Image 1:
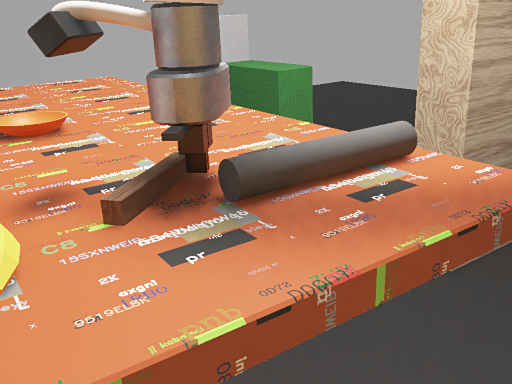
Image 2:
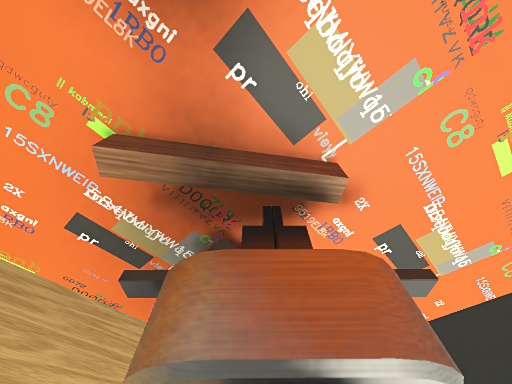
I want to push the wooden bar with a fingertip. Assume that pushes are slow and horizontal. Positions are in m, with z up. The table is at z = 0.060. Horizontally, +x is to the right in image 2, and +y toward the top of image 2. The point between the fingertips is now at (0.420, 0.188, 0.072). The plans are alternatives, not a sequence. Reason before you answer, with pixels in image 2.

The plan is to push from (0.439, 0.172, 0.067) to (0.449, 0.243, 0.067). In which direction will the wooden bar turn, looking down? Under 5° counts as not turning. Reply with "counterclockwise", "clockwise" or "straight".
Center of mass: (227, 169)
Path: (298, 231) to (333, 125)
Looking along the push, its line passes 0.051 m right of the center of mass.
Pushing on the right turns it counterclockwise.
Answer: counterclockwise

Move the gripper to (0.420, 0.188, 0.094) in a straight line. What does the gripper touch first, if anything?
Path of the gripper's tip: (270, 216) to (273, 243)
Height above the table: 0.012 m to 0.034 m
Nothing is in the way.
Answer: Nothing

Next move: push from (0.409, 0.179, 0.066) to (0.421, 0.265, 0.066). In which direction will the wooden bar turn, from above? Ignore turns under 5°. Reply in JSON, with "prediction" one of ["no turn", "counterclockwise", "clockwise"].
Center of mass: (227, 169)
Path: (253, 222) to (279, 74)
Looking along the push, its line passes 0.020 m right of the center of mass.
Pushing on the right turns it counterclockwise.
Answer: {"prediction": "counterclockwise"}

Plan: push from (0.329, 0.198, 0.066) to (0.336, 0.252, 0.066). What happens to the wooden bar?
Center of mass: (227, 169)
Path: (122, 198) to (100, 105)
Looking along the push, its line passes 0.063 m left of the center of mass.
Pushing on the left turns it clockwise.
Answer: It slides, and turns clockwise by about 30° (seen from above).

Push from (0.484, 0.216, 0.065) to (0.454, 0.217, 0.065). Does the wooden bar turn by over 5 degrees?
Center of mass: (227, 169)
Path: (382, 170) to (331, 168)
The line of the push goes through the center of mass.
That leaves almost no lever to turn it.
Answer: No.

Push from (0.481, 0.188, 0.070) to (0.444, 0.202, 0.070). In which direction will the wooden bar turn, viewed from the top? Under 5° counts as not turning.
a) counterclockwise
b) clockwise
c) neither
Center of mass: (227, 169)
Path: (368, 214) to (311, 196)
The line of the push goes through the center of mass.
That leaves almost no lever to turn it.
Answer: c

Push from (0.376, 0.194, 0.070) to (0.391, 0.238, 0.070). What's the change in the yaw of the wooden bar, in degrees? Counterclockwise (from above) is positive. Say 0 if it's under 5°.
Center of mass: (227, 169)
Path: (199, 208) to (217, 137)
Looking along the push, its line passes 0.009 m left of the center of mass.
Pushing on the left turns it clockwise.
Answer: -30

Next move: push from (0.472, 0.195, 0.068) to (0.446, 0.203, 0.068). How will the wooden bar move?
Center of mass: (227, 169)
Path: (355, 204) to (314, 193)
The line of the push goes through the center of mass.
That leaves almost no lever to turn it.
Answer: It slides along with almost no turn.
